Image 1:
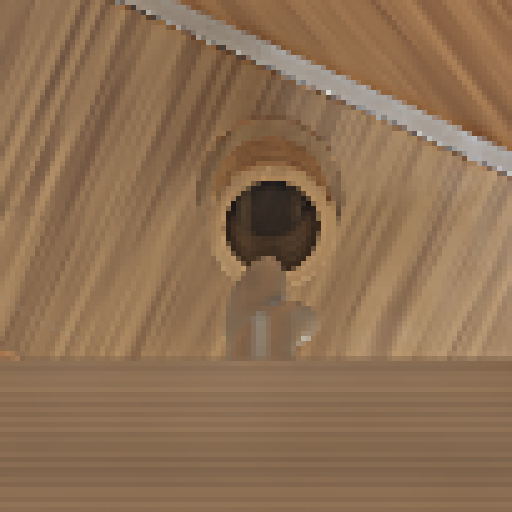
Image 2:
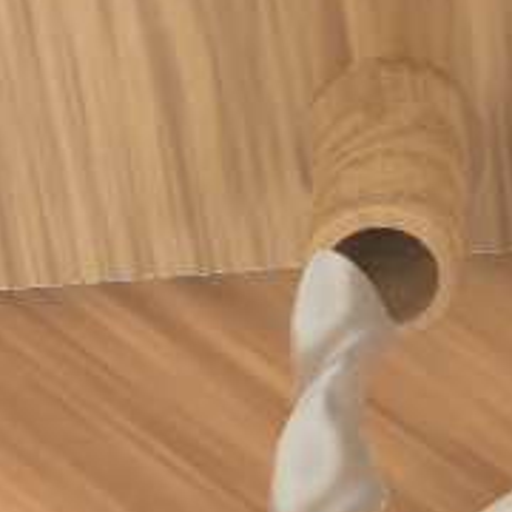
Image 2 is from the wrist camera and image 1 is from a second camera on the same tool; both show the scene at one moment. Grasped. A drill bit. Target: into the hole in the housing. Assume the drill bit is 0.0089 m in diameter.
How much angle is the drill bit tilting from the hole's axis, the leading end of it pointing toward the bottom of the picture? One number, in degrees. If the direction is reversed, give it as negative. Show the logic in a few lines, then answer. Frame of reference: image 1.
Leading end at (270, 298)
20 mm back along its center line: (272, 350)
If it were straight, that would be at (272, 350)
The difference has a component of 0.0 px toward the bottom of the picture
At about 11.08 px/mm, that's 0.0 / 11.08 = 0.0 mm
Its rear end leans asin(0.0 / 20) = 0° that way
=> 0
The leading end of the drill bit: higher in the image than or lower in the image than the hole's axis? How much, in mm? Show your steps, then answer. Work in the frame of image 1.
Leading end at (270, 298), hole at (272, 227)
Gap along the axis ≈ 10.0 mm
Pushed straight in, it lands at (268, 277)
Its miss has a component of 49.8 px toward the bottom of the picture
Scale that way ≈ 9.21 px/mm
Offset = 49.8 / 9.21 = 5.4 mm
=> lower, 5.4 mm
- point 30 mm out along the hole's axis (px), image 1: (277, 290)
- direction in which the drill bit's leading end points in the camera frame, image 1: [0.00, -0.17, 0.99]
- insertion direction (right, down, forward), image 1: [0.00, -0.17, 0.99]
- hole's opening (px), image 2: (381, 277)
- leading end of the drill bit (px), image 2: (348, 289)
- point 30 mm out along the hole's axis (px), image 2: (367, 477)
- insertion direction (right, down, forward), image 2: [0.06, -0.48, 0.87]
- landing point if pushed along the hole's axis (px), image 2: (353, 229)
